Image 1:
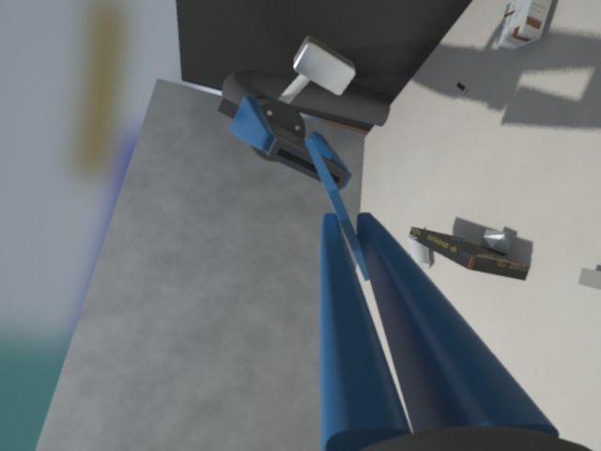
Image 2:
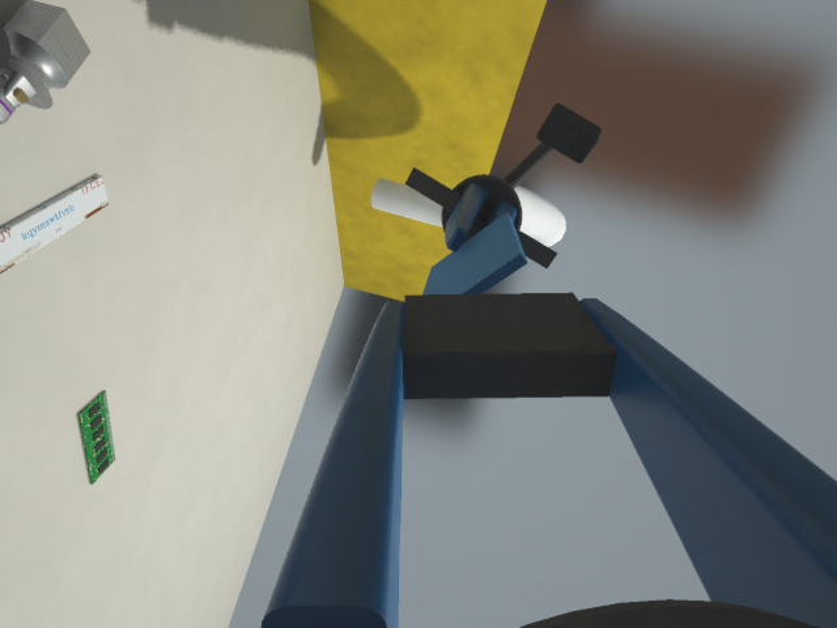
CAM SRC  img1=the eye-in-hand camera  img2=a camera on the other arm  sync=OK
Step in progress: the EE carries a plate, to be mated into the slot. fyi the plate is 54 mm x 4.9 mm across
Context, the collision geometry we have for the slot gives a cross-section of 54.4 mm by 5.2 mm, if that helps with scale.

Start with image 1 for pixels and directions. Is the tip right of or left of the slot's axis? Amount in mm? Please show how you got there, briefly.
Tip at [322, 173], slot at [309, 166]
Gap along the axis ≈ 10.3 mm
Pushed straight in, it lands at [318, 169]
Its miss has a component of 8.4 px right
Scale that way ≈ 1.29 px/mm
Offset = 8.4 / 1.29 = 6.5 mm
Answer: 6.5 mm right
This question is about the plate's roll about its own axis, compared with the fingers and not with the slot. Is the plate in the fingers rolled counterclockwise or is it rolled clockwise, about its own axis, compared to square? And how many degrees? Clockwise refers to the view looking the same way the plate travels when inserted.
23° counterclockwise
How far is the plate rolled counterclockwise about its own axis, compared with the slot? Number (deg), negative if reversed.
-38
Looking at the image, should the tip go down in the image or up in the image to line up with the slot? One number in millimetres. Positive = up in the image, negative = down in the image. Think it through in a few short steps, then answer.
Tip at [322, 173], slot at [309, 166]
Gap along the axis ≈ 10.3 mm
Pushed straight in, it lands at [318, 169]
Its miss has a component of 3.7 px down in the image
Scale that way ≈ 1.31 px/mm
Offset = 3.7 / 1.31 = 2.8 mm
Answer: 2.8
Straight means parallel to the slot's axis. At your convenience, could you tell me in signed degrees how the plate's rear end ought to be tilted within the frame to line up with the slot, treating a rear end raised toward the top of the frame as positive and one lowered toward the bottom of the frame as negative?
+2°
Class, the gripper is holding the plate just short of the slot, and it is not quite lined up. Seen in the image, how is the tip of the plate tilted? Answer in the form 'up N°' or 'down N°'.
up 2°
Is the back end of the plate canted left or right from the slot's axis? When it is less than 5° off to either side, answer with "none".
left
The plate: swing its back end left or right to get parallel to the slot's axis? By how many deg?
9° right
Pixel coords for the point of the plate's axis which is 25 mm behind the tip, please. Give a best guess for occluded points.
[327, 185]
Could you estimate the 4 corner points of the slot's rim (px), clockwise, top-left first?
[279, 147], [341, 178], [337, 183], [276, 154]
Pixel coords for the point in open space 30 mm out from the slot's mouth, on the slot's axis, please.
[321, 178]
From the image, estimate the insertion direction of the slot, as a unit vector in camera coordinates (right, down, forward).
[-0.24, -0.40, 0.88]
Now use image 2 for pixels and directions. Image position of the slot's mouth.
[488, 310]
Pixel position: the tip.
[467, 297]
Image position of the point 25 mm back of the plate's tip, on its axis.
[468, 279]
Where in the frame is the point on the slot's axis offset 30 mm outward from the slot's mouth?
[478, 279]
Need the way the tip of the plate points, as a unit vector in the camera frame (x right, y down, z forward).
[-0.11, 0.35, -0.93]
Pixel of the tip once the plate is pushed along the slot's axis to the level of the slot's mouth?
[469, 309]
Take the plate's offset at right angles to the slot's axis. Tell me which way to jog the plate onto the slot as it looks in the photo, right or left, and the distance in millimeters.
Right, 6.6 millimeters
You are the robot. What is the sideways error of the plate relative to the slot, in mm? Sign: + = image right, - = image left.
-6.6 mm
